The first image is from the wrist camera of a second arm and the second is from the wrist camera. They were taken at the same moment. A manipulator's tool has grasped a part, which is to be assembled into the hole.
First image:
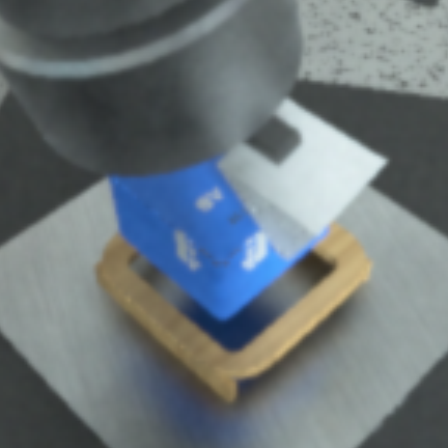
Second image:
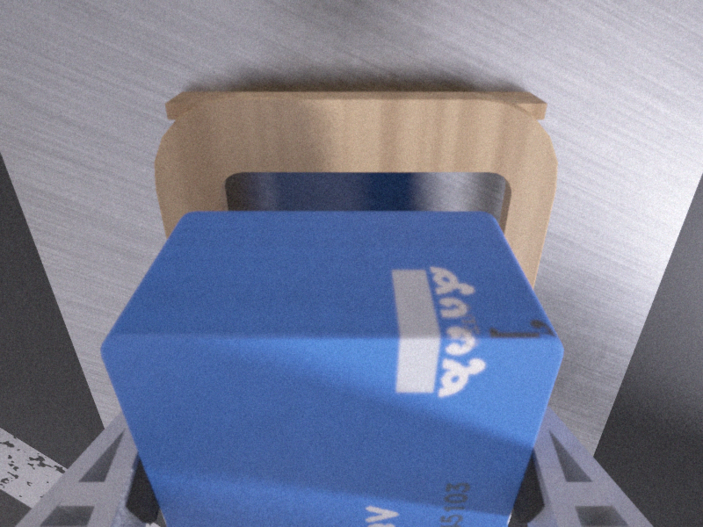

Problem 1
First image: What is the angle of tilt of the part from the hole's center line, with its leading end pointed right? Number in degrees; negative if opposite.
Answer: 1.7
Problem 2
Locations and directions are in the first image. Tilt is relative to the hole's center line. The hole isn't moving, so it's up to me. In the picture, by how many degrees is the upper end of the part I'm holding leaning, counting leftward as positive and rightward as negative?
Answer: 1.7°
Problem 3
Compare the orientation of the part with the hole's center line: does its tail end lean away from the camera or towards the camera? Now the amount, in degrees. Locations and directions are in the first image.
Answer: 1.9° towards
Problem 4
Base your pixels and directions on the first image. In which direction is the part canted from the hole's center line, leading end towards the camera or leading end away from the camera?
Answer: Away
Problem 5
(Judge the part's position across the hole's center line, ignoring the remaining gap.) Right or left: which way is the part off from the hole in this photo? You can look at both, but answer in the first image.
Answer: It's off to the left.
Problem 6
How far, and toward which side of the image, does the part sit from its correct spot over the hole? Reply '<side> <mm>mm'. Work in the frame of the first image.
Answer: left 4mm
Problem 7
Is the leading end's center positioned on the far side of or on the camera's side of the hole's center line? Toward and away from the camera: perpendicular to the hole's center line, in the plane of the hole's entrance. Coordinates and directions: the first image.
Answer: Far side
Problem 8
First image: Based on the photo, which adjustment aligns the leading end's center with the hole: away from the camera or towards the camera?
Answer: Towards
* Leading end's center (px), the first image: x=223, y=230
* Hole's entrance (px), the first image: x=233, y=262
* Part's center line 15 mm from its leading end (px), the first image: x=222, y=202
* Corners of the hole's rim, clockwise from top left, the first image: x=122, y=261, x=232, y=183, x=343, y=263, x=233, y=358
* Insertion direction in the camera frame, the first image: [-0.04, 0.65, 0.76]
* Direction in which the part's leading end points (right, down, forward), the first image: [-0.01, 0.62, 0.78]
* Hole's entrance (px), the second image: x=364, y=295
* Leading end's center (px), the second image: x=339, y=333
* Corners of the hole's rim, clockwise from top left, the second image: x=216, y=172, x=515, y=172, x=476, y=389, x=248, y=389
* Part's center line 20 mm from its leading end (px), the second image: x=337, y=414
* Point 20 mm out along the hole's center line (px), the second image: x=366, y=356
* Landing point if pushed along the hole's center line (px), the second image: x=341, y=295
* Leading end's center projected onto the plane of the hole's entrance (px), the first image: x=223, y=254
